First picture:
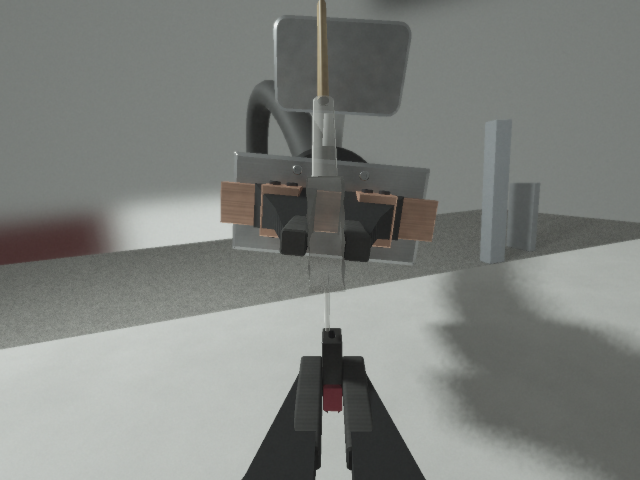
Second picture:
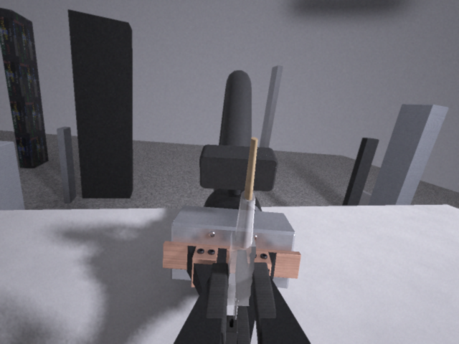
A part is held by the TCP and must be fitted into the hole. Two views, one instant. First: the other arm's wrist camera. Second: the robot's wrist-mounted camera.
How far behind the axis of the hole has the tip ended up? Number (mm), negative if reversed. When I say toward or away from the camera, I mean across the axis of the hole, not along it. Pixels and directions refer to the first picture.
-1
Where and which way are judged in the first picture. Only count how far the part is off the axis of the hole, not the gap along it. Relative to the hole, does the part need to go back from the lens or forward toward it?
Back from the lens, 1 mm.
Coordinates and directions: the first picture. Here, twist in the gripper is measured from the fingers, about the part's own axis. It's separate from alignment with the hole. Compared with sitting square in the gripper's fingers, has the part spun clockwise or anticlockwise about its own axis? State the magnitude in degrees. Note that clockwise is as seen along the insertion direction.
Hard to tell from this view: somewhere between 9° clockwise and 20° anticlockwise. I'd look again from closer, or from another side.
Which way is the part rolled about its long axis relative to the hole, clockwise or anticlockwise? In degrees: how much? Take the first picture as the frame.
Can't tell exactly from this view: probably between 13° clockwise and 17° anticlockwise. A closer look or another angle would help.
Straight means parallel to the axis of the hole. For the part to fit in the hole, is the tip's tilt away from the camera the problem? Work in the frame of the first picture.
No
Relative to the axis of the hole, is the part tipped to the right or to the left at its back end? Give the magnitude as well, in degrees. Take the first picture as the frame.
0°
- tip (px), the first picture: (327, 328)
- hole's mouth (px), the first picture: (331, 334)
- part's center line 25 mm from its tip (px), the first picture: (325, 243)
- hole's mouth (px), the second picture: (231, 322)
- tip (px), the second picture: (234, 315)
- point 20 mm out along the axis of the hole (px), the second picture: (234, 288)
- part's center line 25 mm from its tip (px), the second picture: (239, 273)
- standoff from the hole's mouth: 3 mm
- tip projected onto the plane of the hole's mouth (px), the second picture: (234, 320)
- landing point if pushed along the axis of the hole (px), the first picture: (327, 336)
